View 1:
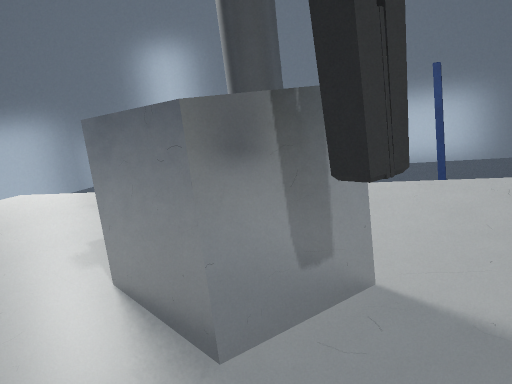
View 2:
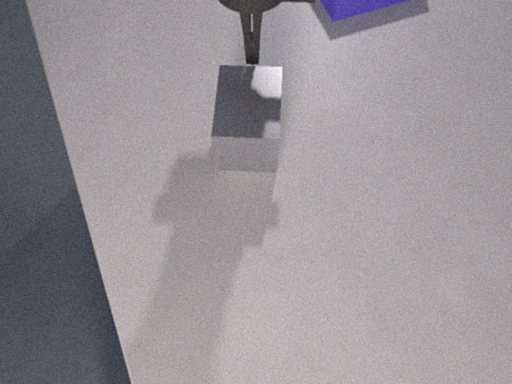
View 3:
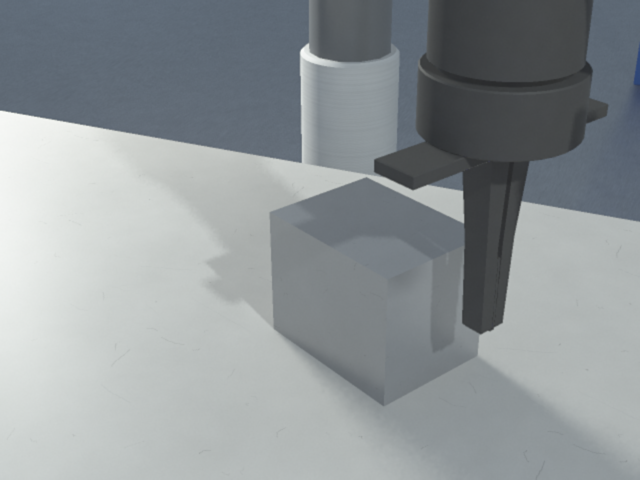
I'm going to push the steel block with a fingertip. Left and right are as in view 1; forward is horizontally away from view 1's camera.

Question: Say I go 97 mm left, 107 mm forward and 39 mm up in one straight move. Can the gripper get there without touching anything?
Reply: No.
